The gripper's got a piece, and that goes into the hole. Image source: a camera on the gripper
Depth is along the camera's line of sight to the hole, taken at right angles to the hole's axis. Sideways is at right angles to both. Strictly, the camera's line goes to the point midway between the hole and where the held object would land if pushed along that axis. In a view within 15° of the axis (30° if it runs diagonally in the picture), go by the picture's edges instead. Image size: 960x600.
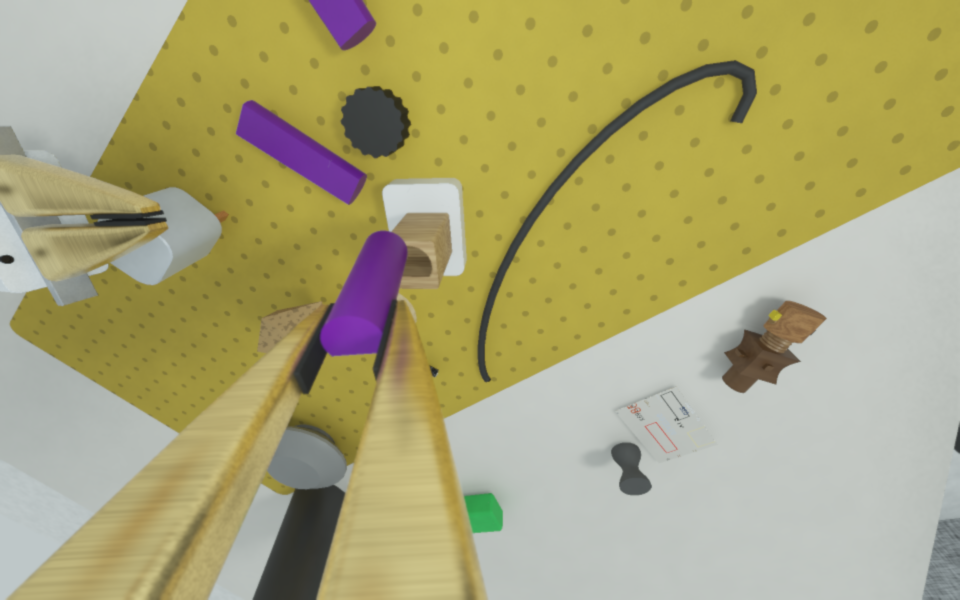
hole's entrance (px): (410, 266)
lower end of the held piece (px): (385, 250)
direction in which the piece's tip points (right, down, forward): [-0.05, -0.56, 0.83]
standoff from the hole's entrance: 2 mm
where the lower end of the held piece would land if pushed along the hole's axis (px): (387, 249)
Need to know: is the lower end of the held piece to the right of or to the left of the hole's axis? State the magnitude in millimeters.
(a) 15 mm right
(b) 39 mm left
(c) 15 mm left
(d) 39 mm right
c
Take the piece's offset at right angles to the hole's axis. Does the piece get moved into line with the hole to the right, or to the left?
right
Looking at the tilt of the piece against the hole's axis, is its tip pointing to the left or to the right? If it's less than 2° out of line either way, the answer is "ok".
left
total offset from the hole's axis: 15 mm
